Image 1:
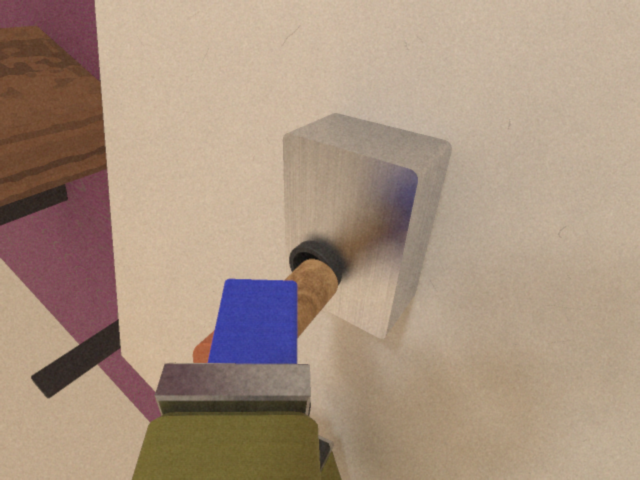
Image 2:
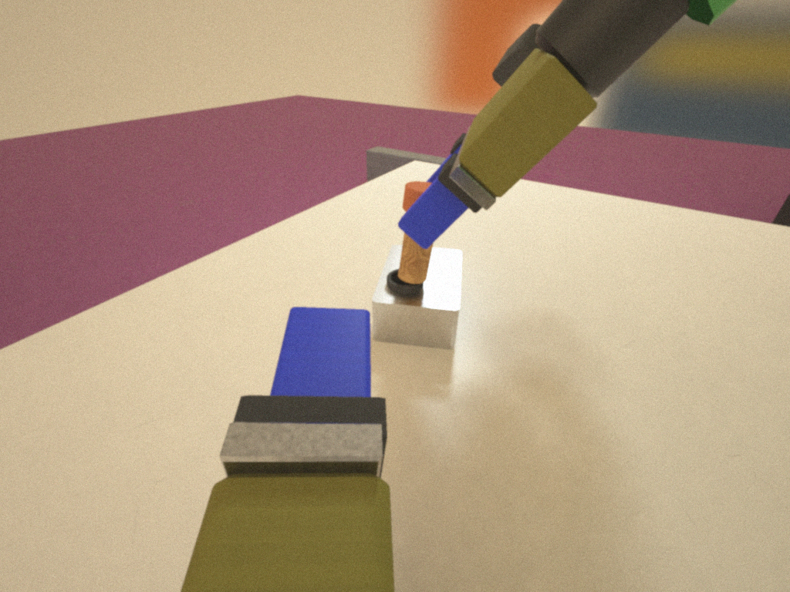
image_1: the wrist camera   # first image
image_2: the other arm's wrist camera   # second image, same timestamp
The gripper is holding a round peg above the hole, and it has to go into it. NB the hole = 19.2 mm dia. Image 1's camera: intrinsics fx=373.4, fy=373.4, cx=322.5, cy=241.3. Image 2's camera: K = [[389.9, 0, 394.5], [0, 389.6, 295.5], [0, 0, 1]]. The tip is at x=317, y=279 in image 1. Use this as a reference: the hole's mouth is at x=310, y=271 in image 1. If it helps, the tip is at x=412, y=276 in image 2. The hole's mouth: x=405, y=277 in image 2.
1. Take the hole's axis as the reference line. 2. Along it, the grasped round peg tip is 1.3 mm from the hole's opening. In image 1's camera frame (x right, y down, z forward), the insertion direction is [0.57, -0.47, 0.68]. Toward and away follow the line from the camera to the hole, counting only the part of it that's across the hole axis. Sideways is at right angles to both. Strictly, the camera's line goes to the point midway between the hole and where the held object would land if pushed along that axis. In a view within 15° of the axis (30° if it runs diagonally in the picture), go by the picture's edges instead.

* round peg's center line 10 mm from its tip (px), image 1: x=305, y=292
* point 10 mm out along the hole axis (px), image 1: x=296, y=284
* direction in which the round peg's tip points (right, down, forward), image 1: [0.48, -0.43, 0.77]
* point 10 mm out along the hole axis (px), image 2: x=405, y=263
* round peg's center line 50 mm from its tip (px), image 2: x=425, y=199
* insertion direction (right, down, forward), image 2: [-0.01, 0.83, 0.56]
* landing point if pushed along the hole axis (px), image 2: x=412, y=278
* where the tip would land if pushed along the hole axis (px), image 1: x=319, y=277
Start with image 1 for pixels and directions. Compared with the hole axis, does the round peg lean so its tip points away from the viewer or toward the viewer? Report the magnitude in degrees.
away, 7°
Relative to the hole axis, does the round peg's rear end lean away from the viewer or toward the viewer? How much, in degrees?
toward, 7°
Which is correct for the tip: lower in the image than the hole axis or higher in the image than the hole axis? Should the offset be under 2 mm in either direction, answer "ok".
lower
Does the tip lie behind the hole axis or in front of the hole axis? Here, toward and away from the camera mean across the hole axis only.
in front
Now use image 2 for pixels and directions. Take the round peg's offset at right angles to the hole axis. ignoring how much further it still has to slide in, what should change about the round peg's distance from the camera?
make it farther
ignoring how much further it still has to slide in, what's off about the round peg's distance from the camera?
it's too close
